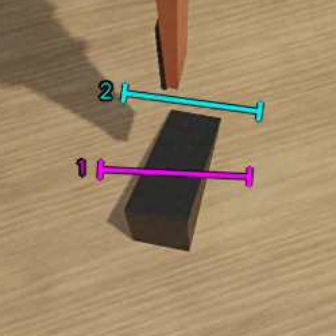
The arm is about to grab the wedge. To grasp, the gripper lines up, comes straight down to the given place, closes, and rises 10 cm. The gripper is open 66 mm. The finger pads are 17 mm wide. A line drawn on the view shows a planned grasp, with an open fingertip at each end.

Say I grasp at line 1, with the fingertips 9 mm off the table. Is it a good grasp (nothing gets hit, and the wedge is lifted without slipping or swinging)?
Yes.
